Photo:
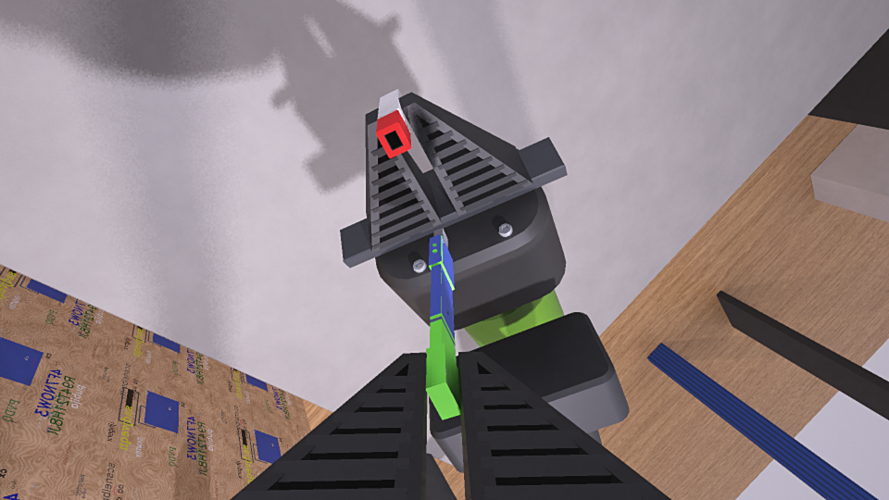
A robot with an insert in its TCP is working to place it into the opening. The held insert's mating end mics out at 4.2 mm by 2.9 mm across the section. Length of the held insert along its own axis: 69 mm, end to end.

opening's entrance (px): [393, 140]
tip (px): [440, 234]
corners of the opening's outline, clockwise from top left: [384, 135], [395, 131], [402, 145], [392, 149]
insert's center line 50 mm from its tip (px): [442, 333]
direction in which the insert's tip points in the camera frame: [-0.01, -0.44, 0.90]
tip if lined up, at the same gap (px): [393, 141]
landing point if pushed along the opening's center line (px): [440, 234]
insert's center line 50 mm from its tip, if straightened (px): [458, 355]
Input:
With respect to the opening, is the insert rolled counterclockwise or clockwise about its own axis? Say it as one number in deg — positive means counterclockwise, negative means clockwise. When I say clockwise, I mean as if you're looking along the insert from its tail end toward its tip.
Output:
-3
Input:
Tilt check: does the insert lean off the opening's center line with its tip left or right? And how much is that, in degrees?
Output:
right, 4°
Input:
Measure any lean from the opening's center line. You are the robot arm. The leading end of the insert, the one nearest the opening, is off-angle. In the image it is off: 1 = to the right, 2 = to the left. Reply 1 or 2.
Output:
1
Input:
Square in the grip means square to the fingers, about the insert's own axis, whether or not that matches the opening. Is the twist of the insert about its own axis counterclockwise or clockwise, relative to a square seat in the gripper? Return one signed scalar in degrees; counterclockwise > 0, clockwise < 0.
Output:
21
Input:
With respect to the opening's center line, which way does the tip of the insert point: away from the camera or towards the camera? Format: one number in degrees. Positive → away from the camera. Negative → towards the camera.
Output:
7
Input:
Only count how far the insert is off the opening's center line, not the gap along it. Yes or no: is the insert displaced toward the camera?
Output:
No
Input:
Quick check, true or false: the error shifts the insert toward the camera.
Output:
False
